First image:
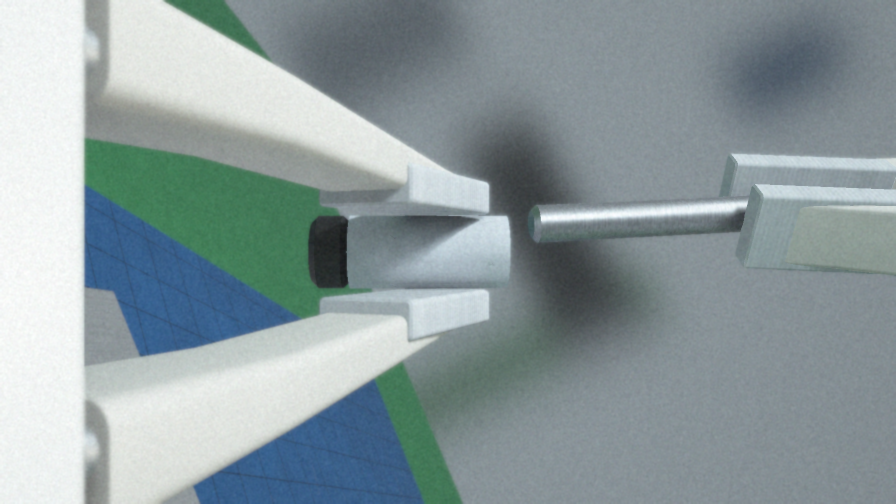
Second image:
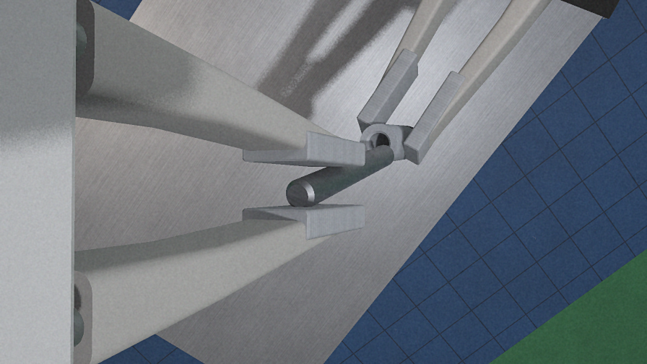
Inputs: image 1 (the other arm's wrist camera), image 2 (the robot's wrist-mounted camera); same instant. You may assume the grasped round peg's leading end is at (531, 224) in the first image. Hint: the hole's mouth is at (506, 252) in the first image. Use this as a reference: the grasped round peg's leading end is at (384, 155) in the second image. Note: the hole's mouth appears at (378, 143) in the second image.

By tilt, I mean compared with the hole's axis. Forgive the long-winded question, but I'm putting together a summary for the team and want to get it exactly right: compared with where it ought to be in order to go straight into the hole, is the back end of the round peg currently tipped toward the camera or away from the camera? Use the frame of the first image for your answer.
Away
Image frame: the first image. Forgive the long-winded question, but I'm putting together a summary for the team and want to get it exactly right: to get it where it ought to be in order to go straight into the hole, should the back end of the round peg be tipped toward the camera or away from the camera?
Toward
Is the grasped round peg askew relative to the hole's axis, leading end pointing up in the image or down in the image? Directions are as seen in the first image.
Down
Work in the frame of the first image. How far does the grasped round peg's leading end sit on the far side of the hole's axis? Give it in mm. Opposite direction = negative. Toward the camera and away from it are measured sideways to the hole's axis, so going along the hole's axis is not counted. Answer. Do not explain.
2.1
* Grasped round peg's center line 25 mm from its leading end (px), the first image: (629, 219)
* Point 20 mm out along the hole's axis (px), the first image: (588, 252)
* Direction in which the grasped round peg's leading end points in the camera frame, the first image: [-0.99, 0.05, -0.13]
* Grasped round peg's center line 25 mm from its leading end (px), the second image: (364, 164)
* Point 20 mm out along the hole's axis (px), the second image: (362, 144)
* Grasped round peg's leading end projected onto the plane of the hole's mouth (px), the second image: (389, 154)
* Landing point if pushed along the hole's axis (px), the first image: (505, 224)
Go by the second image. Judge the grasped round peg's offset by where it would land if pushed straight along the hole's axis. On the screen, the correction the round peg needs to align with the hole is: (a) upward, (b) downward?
(a) upward
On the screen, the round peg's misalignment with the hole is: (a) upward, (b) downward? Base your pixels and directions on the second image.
(b) downward
